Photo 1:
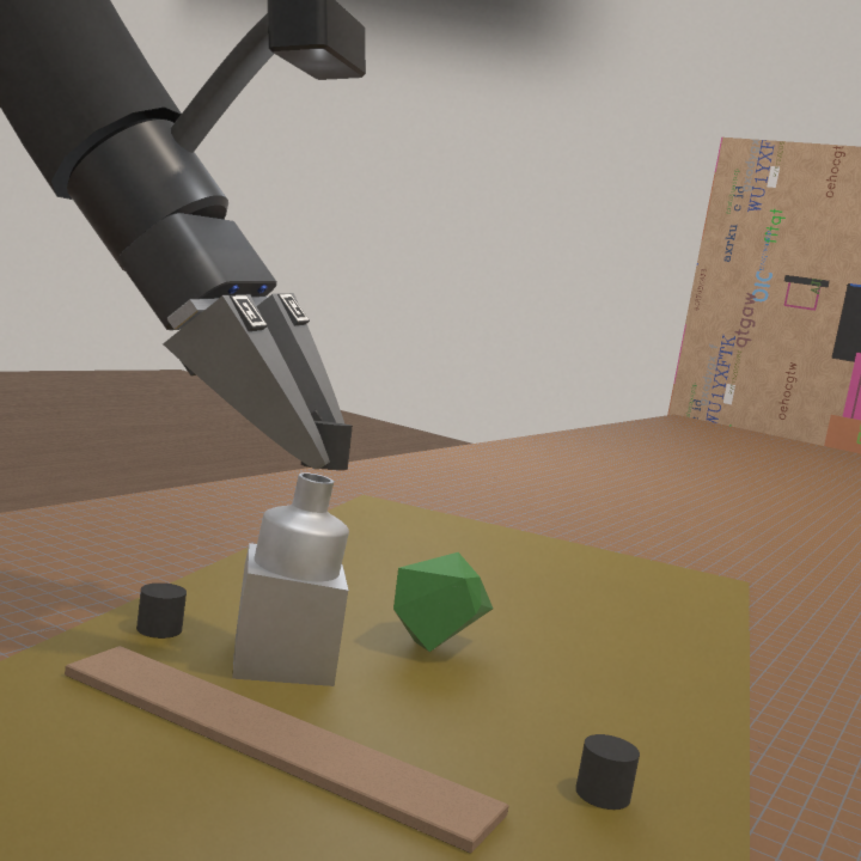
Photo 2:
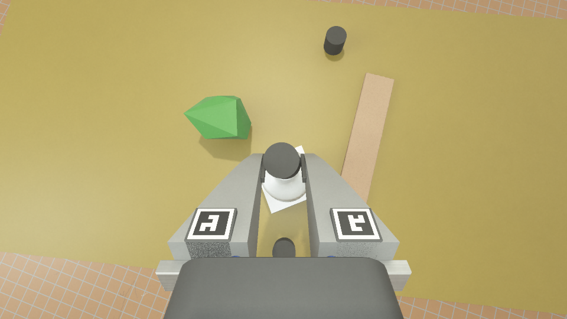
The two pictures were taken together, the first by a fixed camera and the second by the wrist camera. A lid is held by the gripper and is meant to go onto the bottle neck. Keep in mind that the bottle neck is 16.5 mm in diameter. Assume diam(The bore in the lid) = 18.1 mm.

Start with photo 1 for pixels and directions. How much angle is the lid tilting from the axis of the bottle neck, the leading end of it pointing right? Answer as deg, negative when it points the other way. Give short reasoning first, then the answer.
Leading end at (324, 467)
20 mm back along its center line: (328, 423)
If it were straight, that would be at (333, 424)
The difference has a component of 4.7 px left
At about 2.22 px/mm, that's 4.7 / 2.22 = 2.1 mm
Its back end leans asin(2.1 / 20) = 6° that way, so its leading end points right
So: 6

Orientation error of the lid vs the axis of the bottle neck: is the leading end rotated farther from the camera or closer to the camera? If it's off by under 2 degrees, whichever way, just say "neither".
closer

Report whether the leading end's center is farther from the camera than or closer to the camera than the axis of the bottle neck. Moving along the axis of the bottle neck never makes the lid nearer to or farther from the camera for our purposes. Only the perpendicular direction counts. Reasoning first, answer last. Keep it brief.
Leading end at (324, 467), bottle neck at (316, 477)
Gap along the axis ≈ 5.9 mm
Pushed straight on, it lands at (321, 479)
Its miss has a component of 0.5 px closer to the camera
Scale that way ≈ 0.47 px/mm
Offset = 0.5 / 0.47 = 1.1 mm
So: closer

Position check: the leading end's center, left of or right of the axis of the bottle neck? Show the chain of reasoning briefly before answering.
Leading end at (324, 467), bottle neck at (316, 477)
Gap along the axis ≈ 5.9 mm
Pushed straight on, it lands at (321, 479)
Its miss has a component of 5.2 px right
Scale that way ≈ 2.21 px/mm
Offset = 5.2 / 2.21 = 2.4 mm
So: right
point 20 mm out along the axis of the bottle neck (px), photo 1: (325, 435)
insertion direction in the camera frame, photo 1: [-0.23, 0.96, 0.14]
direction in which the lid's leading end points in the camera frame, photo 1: [-0.11, 0.99, 0.05]
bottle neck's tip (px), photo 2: (284, 168)
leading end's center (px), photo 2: (285, 163)
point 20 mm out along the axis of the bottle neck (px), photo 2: (283, 162)
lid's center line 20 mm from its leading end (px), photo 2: (281, 160)
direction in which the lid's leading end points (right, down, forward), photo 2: [0.12, 0.10, 0.99]
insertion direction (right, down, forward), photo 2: [0.05, 0.23, 0.97]
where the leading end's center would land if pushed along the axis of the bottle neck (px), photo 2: (285, 164)
